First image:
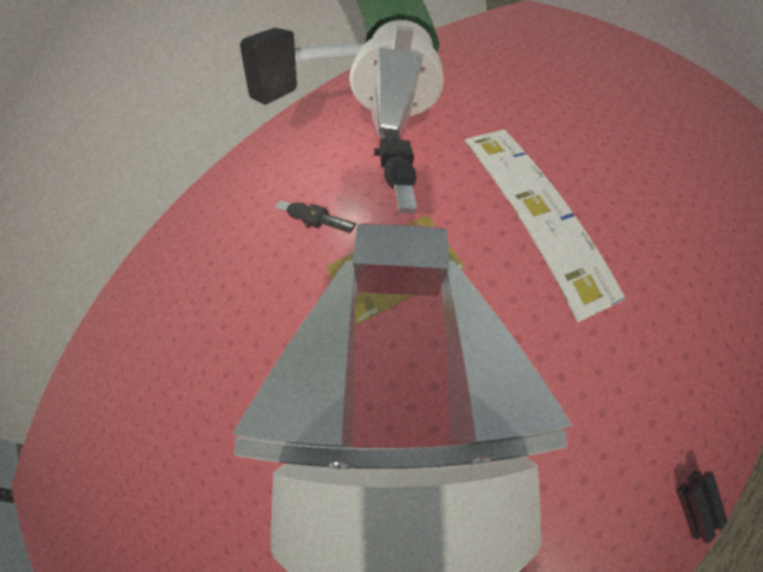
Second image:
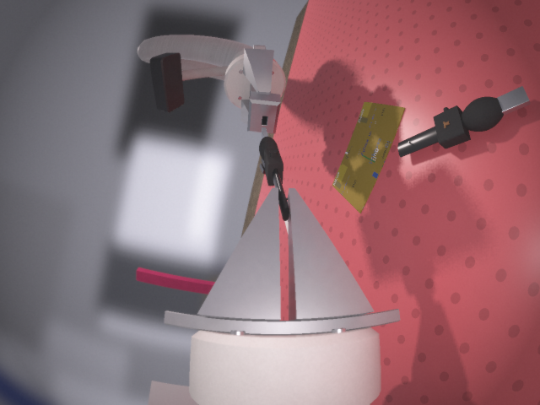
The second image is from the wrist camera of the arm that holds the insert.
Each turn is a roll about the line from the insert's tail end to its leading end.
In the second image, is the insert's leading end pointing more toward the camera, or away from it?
away

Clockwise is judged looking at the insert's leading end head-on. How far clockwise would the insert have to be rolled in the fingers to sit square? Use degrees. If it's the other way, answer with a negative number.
-0.6
